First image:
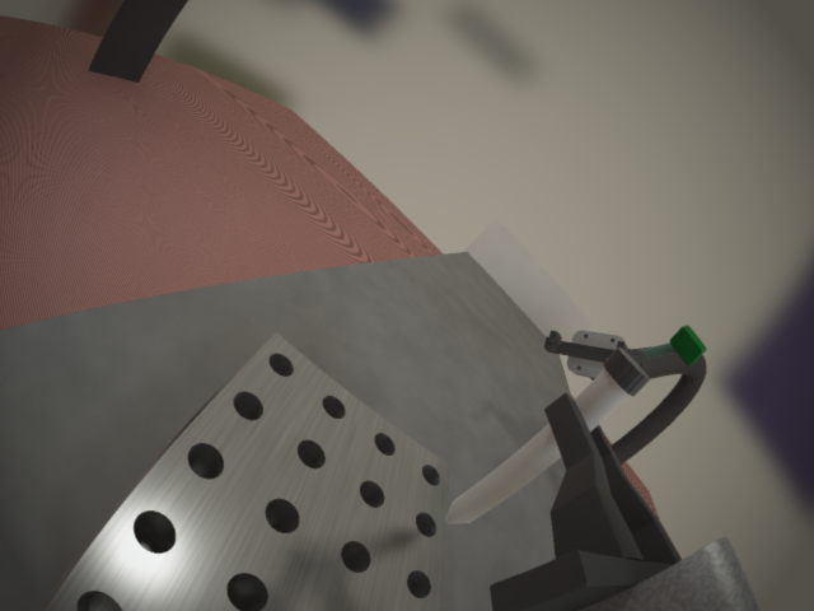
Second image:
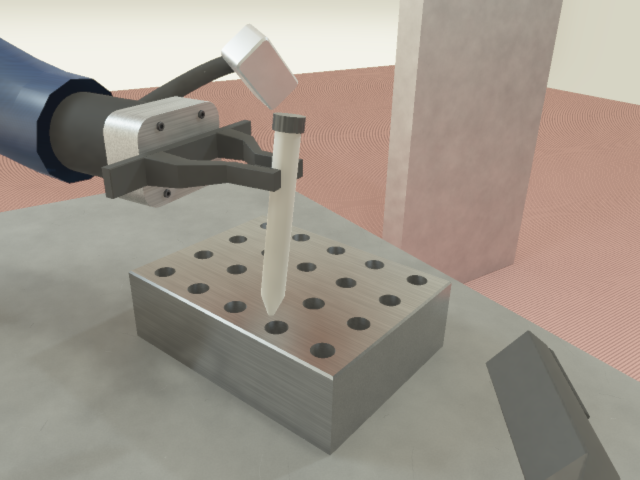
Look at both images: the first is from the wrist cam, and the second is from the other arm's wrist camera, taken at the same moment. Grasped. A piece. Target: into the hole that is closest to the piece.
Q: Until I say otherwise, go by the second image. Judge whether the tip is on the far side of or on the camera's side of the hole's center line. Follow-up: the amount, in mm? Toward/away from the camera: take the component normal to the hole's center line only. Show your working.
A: The second image: tip at [270, 314], hole at [276, 327]
The first image: tip at [447, 521], hole at [426, 524]
Let g be the gap along the axis, d the offset away from the second image's camera, and s the offset to the right in the second image
s ≈ -3.1 mm
In the second image it looks 7.4 mm out along the axis: 0.83 g + 0.56 d = 7.4
In the first image it looks 10.0 mm out along the axis: 0.76 g - 0.65 d = 10.0
Solving: g = 10.8 mm, d = -2.8 mm
Final answer: camera's side, 2.8 mm
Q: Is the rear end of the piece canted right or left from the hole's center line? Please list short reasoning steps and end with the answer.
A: Tip at [270, 314]
50 mm back along its center line: [278, 231]
If it were straight, that would be at [269, 235]
The difference has a component of 9.5 px right
At about 1.86 px/mm, that's 9.5 / 1.86 = 5.1 mm
Its rear end leans asin(5.1 / 50) = 6° that way, so its tip points left
Final answer: right
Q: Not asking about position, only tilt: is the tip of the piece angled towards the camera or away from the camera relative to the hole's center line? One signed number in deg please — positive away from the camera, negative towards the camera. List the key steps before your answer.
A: If it were straight, the piece would be seen about 57° from end-on
It's seen about 64° from end-on
Its rear end leans 64 - 57 = 7° away from the camera, so its tip points towards the camera
Final answer: -7
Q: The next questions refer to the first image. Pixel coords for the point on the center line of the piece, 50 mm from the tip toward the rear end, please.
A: [519, 469]
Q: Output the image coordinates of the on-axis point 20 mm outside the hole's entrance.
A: [455, 510]
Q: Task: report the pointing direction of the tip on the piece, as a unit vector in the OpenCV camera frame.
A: [-0.53, 0.76, 0.39]
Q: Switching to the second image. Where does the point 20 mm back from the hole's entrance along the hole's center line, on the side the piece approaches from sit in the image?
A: [276, 298]
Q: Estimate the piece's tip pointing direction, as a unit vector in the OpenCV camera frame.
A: [-0.11, 0.95, 0.30]
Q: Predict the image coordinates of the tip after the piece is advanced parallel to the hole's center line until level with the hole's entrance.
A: [271, 330]
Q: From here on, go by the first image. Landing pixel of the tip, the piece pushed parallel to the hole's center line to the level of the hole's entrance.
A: [431, 528]
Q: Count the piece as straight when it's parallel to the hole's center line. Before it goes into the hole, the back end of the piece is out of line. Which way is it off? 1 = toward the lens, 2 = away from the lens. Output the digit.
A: 1
